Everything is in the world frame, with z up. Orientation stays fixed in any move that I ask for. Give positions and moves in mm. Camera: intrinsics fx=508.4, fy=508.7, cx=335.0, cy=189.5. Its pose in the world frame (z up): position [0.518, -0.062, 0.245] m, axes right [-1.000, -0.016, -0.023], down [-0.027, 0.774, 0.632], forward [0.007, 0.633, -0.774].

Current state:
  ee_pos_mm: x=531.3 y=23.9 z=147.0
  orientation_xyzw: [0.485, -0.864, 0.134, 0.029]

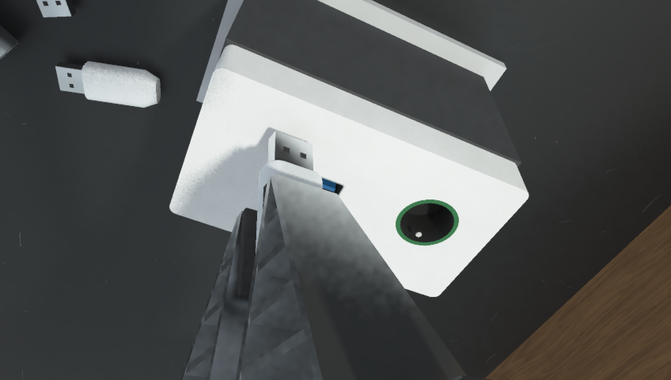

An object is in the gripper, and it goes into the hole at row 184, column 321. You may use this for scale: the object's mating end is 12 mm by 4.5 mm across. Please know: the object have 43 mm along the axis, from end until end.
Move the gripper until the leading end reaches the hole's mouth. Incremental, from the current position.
x=-8.6 y=18.6 z=-4.0
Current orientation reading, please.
[0.485, -0.864, 0.134, 0.029]
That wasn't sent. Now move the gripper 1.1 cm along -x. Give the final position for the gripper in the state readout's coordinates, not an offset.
x=520.3 y=23.9 z=147.0
